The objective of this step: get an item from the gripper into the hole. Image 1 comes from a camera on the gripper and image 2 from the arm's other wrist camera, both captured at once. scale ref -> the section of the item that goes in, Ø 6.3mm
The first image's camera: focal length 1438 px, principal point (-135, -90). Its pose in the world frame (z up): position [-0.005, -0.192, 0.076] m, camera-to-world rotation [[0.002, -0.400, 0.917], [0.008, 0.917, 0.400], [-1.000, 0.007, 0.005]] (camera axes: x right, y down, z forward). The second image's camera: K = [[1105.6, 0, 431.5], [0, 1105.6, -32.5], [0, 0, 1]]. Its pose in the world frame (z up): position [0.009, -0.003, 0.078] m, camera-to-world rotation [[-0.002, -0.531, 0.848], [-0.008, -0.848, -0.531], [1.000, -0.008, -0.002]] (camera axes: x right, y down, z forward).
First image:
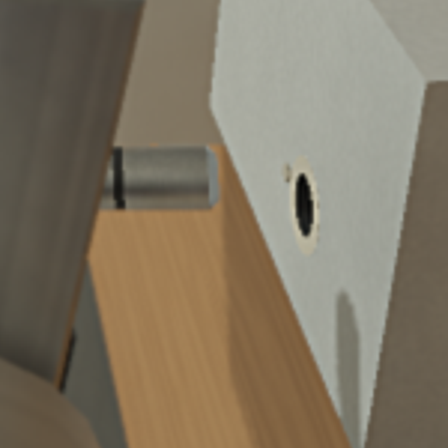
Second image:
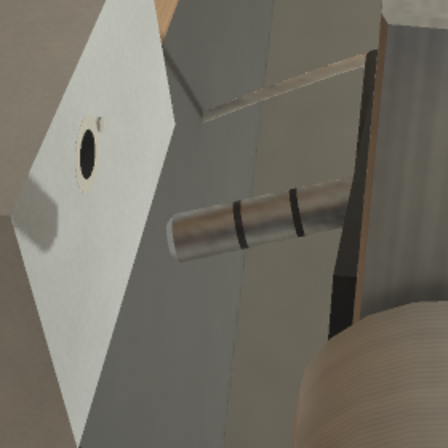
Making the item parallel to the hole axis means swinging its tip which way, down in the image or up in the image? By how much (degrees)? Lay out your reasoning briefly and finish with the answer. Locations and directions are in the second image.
Tip at (170, 240)
20 mm back along its center line: (319, 207)
If it were straight, that would be at (322, 238)
The difference has a component of 31.0 px up in the image
At about 7.73 px/mm, that's 31.0 / 7.73 = 4.0 mm
Its tail end leans asin(4.0 / 20) = 12° that way, so its tip points down in the image
Final answer: 12° up
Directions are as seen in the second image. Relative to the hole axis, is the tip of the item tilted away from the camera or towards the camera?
towards
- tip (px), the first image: (217, 177)
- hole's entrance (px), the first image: (304, 205)
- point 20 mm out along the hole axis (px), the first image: (113, 206)
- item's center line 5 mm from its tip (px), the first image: (165, 178)
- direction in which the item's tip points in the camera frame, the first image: [0.98, -0.05, -0.21]
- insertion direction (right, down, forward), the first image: [1.00, -0.01, -0.01]
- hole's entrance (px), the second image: (87, 154)
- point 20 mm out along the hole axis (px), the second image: (236, 153)
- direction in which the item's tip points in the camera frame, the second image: [-0.98, 0.20, -0.08]
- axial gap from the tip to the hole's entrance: 11.5 mm
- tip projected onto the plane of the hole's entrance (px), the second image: (84, 240)
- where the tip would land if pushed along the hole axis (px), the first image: (335, 176)
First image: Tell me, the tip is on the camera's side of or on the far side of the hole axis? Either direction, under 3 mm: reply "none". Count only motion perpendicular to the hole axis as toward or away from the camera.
camera's side
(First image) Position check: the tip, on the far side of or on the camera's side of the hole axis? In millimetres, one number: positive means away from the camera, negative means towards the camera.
-10.9
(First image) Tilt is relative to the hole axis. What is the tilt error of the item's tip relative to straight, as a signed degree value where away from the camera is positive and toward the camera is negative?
-12°
